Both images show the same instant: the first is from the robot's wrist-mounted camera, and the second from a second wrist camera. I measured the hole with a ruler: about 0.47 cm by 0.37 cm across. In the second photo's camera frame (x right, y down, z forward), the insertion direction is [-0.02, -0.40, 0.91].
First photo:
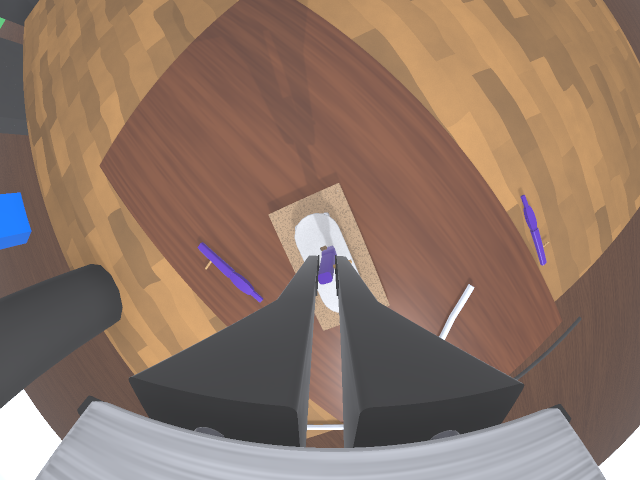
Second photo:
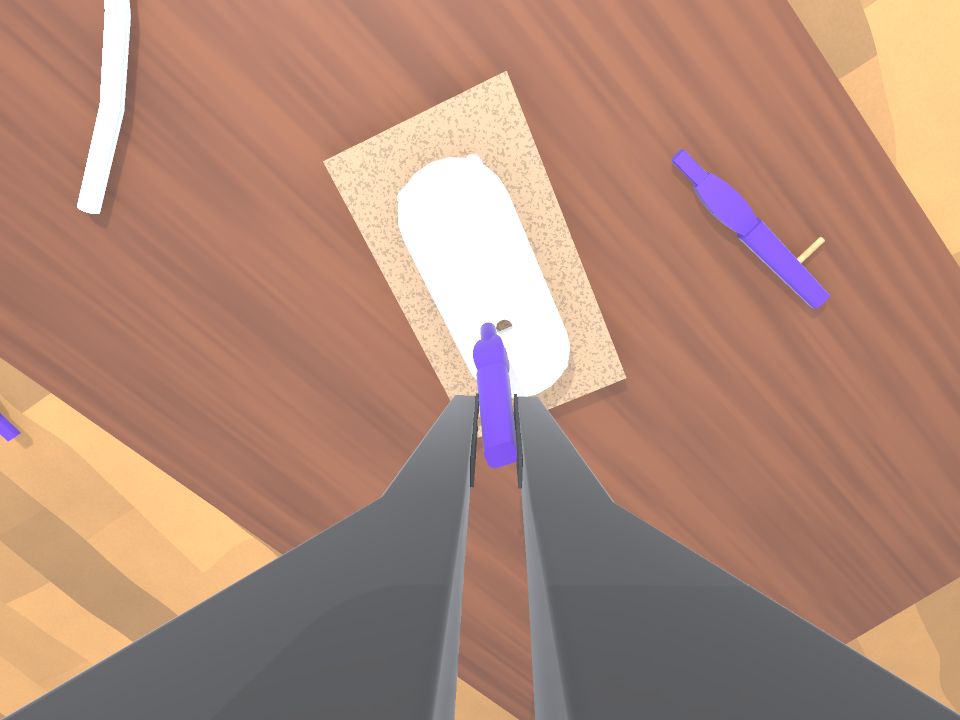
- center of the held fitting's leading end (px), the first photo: [330, 247]
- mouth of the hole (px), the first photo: [323, 248]
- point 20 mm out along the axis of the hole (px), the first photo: [321, 255]
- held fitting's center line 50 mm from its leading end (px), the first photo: [326, 268]
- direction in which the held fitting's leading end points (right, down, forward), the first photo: [0.07, -0.17, 0.98]
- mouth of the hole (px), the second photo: [504, 327]
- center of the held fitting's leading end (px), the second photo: [488, 329]
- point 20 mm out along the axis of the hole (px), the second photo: [509, 355]
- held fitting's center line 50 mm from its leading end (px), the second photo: [497, 415]
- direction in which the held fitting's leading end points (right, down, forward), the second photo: [-0.02, -0.40, 0.91]
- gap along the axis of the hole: 0.2 mm
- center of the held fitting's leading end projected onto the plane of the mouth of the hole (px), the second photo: [488, 329]
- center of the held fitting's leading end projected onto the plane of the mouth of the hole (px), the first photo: [330, 247]

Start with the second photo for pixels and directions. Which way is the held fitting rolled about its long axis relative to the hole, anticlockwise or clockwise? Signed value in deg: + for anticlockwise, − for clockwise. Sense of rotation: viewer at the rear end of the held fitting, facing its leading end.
-6

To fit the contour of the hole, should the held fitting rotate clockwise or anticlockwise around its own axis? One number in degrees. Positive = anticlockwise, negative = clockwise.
+6

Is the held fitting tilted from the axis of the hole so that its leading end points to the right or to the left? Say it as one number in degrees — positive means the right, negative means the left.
0
